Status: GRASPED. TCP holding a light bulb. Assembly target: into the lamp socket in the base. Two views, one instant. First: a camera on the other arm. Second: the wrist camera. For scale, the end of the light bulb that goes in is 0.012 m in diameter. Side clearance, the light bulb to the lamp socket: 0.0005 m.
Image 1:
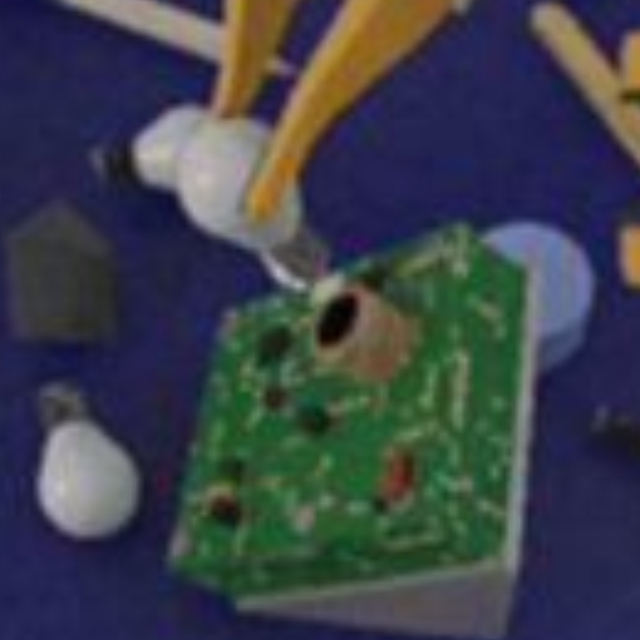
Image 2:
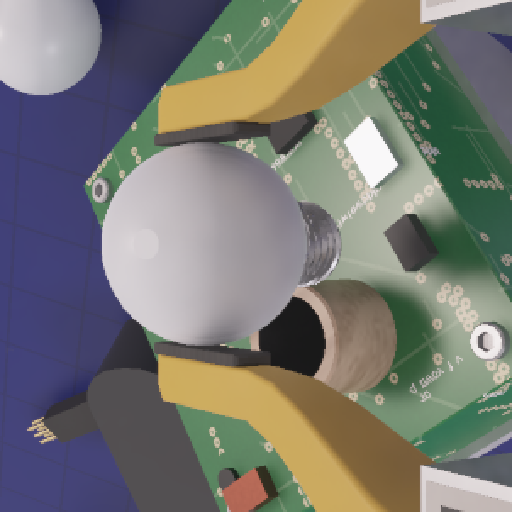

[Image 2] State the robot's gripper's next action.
Swing the light bulb's tail end 16° to the far side, pivoting on its leading end. Shift the light bulb 13.5 mm toward the bottom of the picture and 7.0 mm to the far side. Then guide it straight in.
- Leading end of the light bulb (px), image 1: (307, 269)
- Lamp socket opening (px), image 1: (337, 320)
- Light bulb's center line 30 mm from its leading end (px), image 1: (227, 164)
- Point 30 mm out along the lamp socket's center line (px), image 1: (227, 249)
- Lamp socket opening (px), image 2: (290, 340)
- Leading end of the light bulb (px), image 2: (303, 244)
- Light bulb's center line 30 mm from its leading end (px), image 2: (186, 244)
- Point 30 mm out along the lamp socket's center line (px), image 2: (128, 353)
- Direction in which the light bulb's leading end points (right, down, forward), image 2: [0.60, 0.00, 0.80]
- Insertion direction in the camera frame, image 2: [0.80, 0.00, 0.60]
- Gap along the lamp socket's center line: 4.0 mm
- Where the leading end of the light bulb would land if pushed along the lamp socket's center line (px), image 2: (322, 244)
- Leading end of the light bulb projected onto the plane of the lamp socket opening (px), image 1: (320, 277)
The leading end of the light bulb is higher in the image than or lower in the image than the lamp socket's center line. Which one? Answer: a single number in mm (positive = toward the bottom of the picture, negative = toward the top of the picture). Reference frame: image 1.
-5.6
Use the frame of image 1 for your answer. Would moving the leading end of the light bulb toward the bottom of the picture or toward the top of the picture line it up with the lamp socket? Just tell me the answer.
Down
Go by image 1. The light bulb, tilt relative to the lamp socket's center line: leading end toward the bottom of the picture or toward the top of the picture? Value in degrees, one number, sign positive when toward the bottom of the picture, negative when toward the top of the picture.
16
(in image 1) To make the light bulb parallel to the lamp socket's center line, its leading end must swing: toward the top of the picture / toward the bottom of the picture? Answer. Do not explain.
Up
